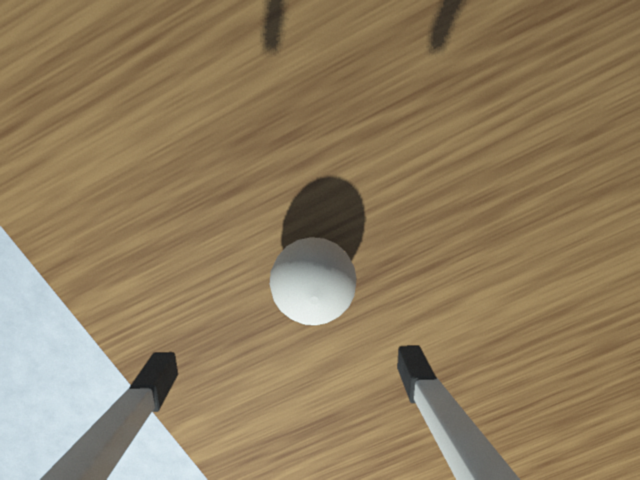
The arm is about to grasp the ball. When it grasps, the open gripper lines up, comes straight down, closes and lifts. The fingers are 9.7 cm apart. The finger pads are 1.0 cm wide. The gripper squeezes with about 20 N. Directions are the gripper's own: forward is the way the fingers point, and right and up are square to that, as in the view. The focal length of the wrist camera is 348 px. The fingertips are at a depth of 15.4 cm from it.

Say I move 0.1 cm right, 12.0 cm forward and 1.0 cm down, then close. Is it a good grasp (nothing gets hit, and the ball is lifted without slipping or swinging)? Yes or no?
Yes

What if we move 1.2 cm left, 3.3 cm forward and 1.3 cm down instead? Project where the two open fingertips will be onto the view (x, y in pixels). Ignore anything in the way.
(179, 345) and (359, 341)

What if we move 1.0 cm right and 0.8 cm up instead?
(198, 346) and (421, 340)

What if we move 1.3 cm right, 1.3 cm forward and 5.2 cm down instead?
(224, 432) and (409, 425)

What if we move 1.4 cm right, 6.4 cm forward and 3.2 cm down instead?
(241, 342) and (392, 338)
